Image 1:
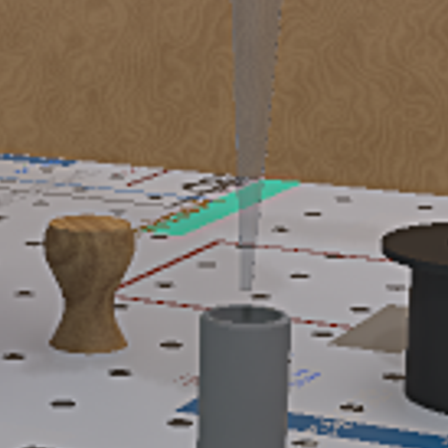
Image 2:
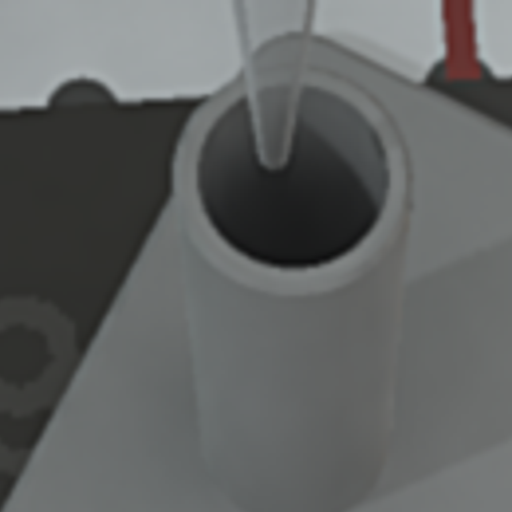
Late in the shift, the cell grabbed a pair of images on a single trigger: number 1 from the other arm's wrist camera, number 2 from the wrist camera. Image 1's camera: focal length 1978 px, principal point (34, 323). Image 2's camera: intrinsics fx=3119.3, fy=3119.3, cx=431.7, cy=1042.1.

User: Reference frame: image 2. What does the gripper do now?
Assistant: It's lined up and straight, so push it straight in.
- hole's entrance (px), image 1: (245, 314)
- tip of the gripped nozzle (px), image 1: (246, 288)
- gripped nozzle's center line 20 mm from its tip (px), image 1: (251, 147)
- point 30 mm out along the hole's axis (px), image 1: (252, 102)
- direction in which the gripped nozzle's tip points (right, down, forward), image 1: [-0.01, 0.97, 0.24]
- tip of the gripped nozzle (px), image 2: (273, 155)
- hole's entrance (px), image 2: (293, 176)
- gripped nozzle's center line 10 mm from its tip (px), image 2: (273, 75)
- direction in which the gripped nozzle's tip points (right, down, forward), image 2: [-0.05, 0.11, 0.99]
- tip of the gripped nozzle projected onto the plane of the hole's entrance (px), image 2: (274, 184)
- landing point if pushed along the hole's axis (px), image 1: (245, 316)

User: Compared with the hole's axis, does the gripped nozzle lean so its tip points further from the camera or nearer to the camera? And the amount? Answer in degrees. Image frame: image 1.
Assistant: 1 deg nearer
